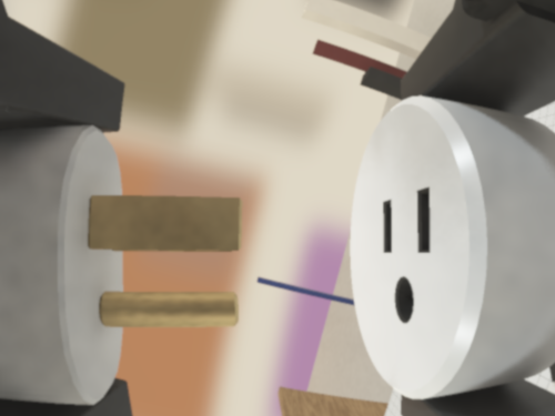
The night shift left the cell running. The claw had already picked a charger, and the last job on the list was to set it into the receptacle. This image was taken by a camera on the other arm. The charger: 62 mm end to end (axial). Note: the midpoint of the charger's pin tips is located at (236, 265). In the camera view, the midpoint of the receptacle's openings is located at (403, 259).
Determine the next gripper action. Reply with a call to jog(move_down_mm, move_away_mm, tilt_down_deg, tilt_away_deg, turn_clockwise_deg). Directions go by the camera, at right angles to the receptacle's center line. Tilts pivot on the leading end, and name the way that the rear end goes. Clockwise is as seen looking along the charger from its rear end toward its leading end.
jog(-0.7, -2.3, 0, 4, 1)
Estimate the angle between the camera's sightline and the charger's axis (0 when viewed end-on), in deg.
85 deg
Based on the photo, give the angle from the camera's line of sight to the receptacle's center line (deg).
66 deg
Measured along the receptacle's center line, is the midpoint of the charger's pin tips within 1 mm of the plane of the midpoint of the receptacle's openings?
no
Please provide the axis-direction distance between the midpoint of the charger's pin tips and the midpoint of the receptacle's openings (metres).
0.023 m
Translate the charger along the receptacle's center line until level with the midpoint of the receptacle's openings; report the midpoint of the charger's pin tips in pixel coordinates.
(397, 264)
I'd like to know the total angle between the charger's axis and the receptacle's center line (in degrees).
4 deg
